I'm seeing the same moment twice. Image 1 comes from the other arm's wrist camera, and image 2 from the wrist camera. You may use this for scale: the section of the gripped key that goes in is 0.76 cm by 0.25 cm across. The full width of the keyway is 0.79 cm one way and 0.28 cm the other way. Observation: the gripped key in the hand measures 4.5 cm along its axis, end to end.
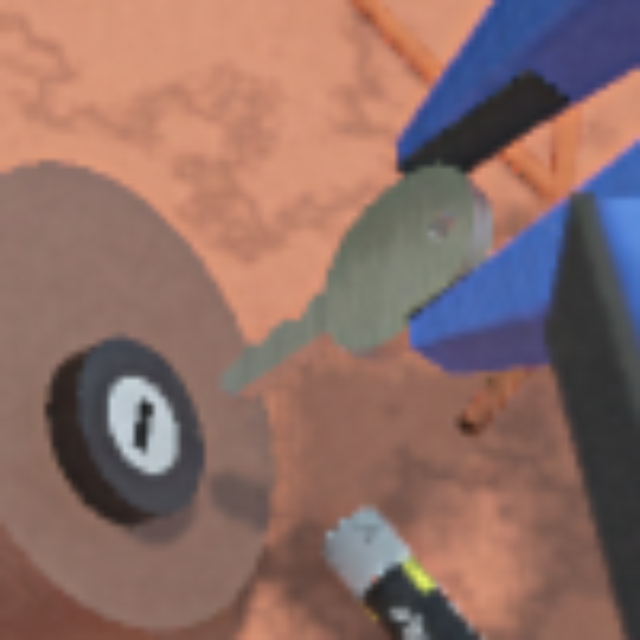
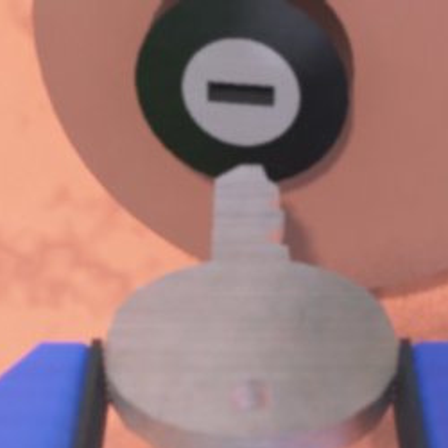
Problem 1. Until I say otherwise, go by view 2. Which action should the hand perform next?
Swing the gripped key's back end 7.1 degrees to the left and 8.3 degrees away from the viewer, pivoting on its tip. Shift the gripped key 4 mm to the left and 1 mm toward the viewer. Then push it straight in.
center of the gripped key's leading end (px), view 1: [227, 386]
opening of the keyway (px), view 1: [142, 425]
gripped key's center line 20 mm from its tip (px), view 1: [336, 311]
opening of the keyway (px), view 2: [240, 93]
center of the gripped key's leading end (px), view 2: [250, 176]
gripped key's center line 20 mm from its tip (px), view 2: [250, 278]
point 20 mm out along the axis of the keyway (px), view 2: [209, 196]
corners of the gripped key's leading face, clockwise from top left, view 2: [240, 165], [261, 165], [261, 186], [240, 186]
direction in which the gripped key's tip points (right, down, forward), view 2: [0.00, -0.66, 0.75]
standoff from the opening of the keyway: 13 mm
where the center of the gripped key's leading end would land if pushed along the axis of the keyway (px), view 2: [267, 113]
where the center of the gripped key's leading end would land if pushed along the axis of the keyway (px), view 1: [157, 414]

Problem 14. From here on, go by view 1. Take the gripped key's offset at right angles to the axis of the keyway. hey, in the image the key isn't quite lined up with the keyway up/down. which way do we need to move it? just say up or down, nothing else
down
